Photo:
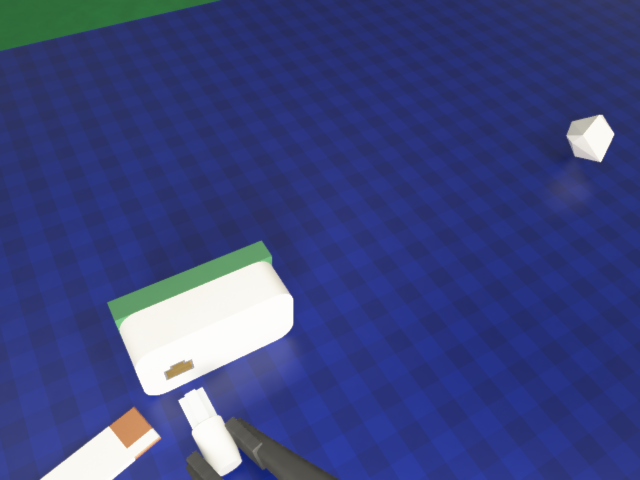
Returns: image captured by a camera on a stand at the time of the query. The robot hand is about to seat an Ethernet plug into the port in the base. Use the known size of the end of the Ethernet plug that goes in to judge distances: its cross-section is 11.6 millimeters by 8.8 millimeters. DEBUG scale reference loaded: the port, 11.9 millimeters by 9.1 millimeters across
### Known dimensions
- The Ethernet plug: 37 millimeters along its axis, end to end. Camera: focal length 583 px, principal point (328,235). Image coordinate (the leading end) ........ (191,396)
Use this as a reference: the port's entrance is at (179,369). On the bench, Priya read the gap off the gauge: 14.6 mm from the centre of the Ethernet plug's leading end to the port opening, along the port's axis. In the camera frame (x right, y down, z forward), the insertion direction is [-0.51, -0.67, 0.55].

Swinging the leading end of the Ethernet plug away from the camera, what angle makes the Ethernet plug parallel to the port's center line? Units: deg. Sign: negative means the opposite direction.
5
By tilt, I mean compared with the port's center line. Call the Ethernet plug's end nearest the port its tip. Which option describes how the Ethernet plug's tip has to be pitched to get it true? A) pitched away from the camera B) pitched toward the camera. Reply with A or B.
A
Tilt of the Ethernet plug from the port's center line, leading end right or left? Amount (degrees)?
Left, 2°
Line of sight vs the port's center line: 60°
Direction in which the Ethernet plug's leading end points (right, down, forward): [-0.54, -0.70, 0.46]
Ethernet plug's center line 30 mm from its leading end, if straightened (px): (218,453)
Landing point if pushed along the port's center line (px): (179,370)
